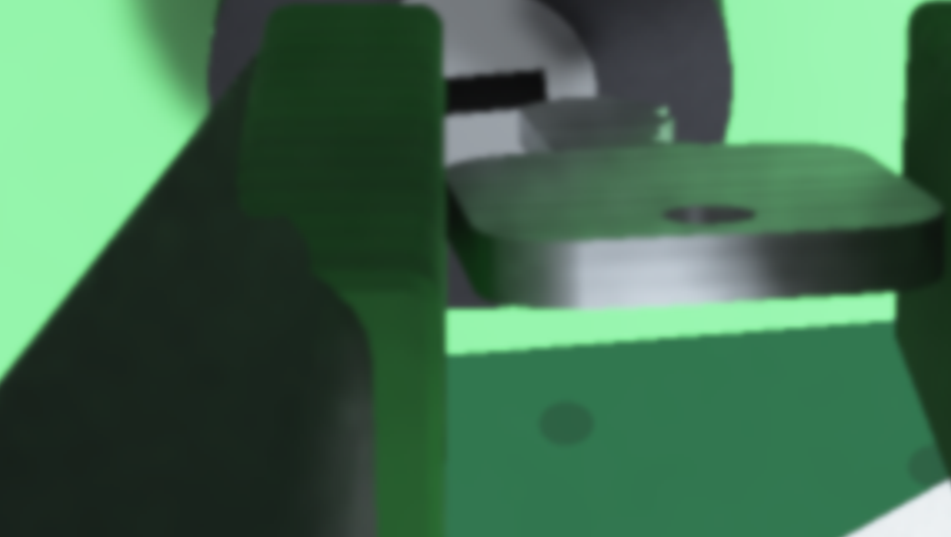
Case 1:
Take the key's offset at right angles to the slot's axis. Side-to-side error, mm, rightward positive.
6 mm
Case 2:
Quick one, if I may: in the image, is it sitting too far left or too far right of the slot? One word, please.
right
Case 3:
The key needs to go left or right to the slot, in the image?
Left
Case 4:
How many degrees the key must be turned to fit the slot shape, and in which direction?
6° counterclockwise
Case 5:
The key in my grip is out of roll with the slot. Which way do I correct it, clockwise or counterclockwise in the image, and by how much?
Counterclockwise, by 6°.
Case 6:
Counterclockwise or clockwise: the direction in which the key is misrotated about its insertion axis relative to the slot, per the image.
clockwise
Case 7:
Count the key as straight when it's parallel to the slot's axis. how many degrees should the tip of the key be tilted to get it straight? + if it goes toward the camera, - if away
+21°
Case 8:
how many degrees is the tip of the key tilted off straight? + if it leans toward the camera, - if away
-21°
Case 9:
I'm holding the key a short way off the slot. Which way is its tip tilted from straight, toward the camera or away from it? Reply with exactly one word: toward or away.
away
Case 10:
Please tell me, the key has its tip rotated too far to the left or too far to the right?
Too far to the left.
